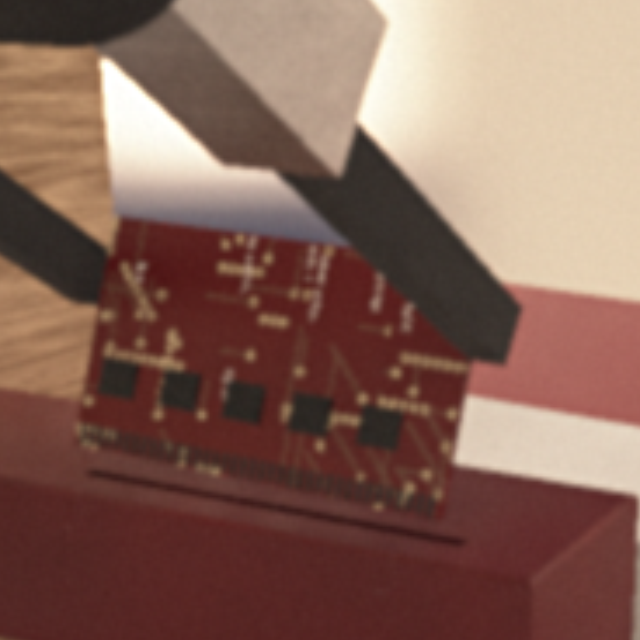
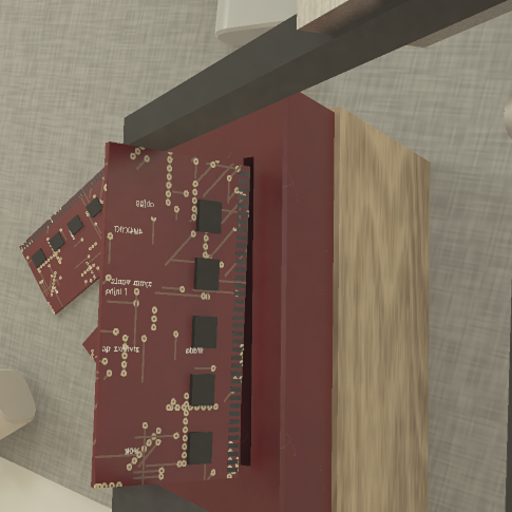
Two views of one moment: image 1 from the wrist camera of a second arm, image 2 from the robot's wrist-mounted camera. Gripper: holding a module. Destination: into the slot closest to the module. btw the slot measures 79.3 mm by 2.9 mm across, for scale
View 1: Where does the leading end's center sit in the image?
[248, 480]
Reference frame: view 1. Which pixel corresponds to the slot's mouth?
[265, 505]
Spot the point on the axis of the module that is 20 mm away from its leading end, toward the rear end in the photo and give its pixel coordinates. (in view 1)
[268, 369]
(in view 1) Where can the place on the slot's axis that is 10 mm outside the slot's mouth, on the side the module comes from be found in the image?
[263, 452]
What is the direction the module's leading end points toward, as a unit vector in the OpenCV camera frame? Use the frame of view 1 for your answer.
[-0.19, 0.98, 0.02]
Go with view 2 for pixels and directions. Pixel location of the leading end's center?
[242, 321]
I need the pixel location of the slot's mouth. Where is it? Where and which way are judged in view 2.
[247, 311]
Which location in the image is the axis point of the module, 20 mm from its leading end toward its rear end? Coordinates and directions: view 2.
[180, 318]
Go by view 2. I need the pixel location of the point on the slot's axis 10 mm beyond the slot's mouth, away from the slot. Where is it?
[229, 310]
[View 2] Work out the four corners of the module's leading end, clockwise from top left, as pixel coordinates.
[246, 174], [250, 173], [238, 470], [234, 469]
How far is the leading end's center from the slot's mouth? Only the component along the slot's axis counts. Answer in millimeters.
4.7 mm
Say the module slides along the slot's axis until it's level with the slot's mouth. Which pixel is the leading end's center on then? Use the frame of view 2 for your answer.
[250, 321]
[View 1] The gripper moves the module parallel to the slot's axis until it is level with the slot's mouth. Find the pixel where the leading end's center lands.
[249, 504]
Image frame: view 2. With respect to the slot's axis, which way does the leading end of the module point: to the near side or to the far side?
near side
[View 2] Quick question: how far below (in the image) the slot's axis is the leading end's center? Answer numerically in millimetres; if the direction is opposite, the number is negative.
2.8
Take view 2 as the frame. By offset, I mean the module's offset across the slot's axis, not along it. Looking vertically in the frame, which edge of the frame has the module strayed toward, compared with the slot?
The bottom edge
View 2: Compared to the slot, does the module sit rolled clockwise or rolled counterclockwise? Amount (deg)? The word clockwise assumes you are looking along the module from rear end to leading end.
1 degree clockwise
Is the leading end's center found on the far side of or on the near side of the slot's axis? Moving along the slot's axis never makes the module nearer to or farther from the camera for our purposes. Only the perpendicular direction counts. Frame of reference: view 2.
near side
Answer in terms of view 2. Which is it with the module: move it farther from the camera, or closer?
Move it farther from the camera, 1.1 mm.
